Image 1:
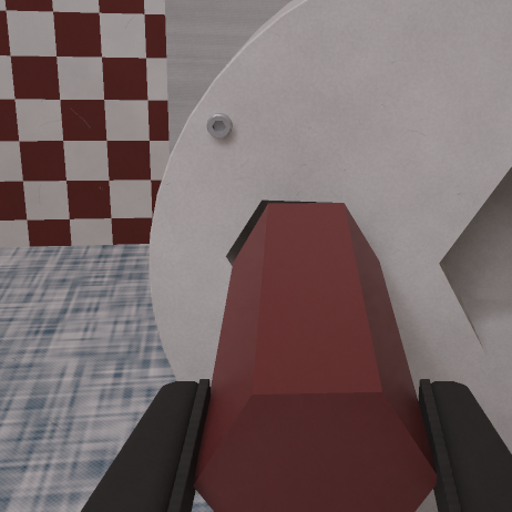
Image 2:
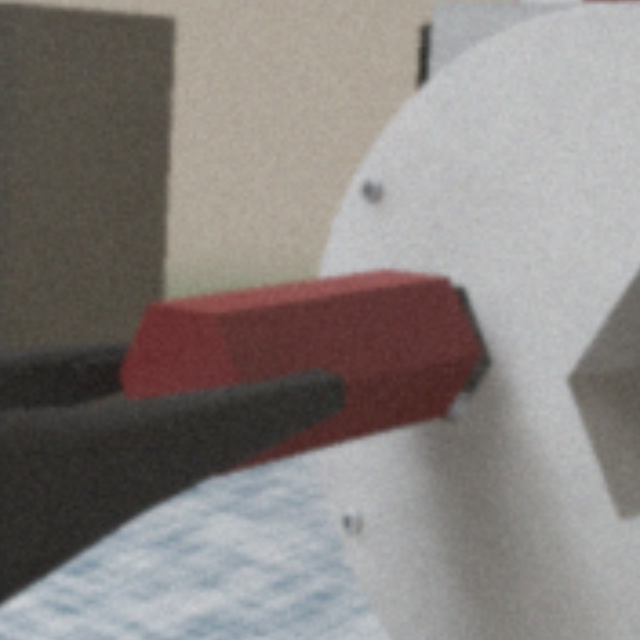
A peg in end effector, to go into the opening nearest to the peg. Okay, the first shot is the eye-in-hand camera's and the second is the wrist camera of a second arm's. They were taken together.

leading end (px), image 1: (306, 262)
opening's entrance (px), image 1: (296, 258)
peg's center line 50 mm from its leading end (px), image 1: (312, 383)
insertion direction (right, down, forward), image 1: [0.00, -0.31, 0.95]
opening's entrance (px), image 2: (428, 348)
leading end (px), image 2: (415, 341)
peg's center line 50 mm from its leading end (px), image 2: (266, 371)
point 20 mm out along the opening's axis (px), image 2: (373, 357)
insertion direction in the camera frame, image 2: [0.74, -0.05, 0.67]
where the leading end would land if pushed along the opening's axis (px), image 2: (438, 337)
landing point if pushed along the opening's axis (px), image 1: (306, 248)
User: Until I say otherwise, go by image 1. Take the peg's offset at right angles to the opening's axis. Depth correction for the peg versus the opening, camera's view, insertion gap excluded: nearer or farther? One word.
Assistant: farther
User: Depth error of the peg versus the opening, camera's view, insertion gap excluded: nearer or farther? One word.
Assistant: nearer
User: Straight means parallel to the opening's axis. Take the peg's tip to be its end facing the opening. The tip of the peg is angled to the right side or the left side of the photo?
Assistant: It is angled to the left side.
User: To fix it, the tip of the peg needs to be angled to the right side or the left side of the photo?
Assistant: It needs to be angled to the right side.
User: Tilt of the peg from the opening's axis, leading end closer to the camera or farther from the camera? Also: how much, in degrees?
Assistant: closer, 1°
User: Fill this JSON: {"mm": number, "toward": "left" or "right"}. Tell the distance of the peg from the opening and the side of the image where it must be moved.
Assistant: {"mm": 2.7, "toward": "left"}
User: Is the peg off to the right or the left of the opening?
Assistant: It's off to the right.
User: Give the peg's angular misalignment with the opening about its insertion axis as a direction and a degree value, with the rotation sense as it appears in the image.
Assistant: anticlockwise 2 deg
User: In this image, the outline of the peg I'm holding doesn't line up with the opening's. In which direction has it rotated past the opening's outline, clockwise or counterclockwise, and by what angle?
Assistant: Counterclockwise, 2°.
